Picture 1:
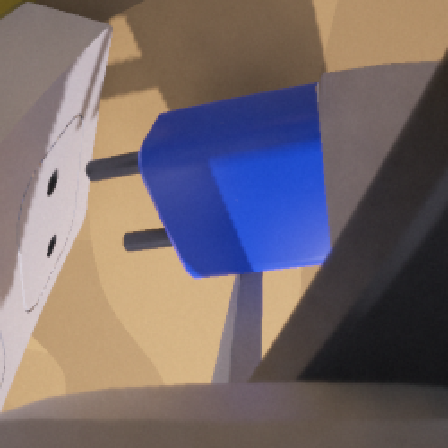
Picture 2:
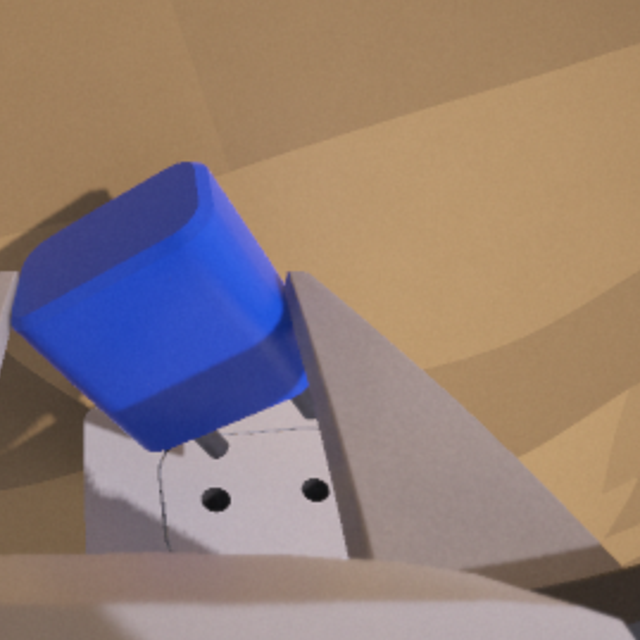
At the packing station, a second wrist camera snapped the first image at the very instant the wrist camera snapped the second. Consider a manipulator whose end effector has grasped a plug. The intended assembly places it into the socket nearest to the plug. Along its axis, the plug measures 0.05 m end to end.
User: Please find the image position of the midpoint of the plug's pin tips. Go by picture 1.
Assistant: (108, 208)
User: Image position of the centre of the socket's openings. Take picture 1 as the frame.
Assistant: (51, 216)
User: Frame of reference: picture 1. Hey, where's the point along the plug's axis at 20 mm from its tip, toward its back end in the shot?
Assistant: (195, 195)
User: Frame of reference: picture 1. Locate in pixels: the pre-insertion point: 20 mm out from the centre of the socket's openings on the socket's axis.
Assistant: (142, 247)
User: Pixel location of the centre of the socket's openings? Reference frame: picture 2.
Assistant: (266, 495)
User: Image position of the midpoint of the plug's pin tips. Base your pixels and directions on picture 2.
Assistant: (266, 431)
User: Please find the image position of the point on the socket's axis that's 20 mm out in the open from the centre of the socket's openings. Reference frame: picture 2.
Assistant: (283, 425)
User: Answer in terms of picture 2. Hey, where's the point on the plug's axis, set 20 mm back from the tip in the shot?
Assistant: (211, 367)
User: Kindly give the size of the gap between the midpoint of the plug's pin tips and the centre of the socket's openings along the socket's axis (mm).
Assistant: 10.3
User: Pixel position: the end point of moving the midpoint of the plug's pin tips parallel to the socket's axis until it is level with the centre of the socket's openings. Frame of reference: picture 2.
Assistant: (259, 465)
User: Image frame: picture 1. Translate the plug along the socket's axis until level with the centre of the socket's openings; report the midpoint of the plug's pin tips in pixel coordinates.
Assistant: (64, 194)
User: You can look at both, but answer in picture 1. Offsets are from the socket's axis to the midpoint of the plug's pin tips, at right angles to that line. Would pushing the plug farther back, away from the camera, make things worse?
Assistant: Yes
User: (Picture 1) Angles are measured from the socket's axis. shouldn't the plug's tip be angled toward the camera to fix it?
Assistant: yes
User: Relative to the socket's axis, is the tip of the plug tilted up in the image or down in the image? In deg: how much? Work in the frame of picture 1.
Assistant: 22 degrees down
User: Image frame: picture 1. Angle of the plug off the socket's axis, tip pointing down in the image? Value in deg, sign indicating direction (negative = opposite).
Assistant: 22
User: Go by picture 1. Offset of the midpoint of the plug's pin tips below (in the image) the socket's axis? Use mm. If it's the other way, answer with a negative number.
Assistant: -5.3
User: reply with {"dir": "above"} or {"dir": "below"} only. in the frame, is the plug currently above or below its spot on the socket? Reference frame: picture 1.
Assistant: {"dir": "above"}
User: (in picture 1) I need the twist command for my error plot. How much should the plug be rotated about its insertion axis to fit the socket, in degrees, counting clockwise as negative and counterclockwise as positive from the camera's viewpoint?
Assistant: 4°
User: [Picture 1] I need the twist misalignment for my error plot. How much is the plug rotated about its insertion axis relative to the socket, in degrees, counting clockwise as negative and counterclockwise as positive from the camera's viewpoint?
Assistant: -4°
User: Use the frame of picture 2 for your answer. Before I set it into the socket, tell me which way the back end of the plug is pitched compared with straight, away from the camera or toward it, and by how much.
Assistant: Toward the camera by 12°
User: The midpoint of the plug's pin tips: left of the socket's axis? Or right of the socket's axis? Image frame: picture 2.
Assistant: Left
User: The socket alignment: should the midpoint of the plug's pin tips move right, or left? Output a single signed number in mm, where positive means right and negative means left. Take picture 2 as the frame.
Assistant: 2.6
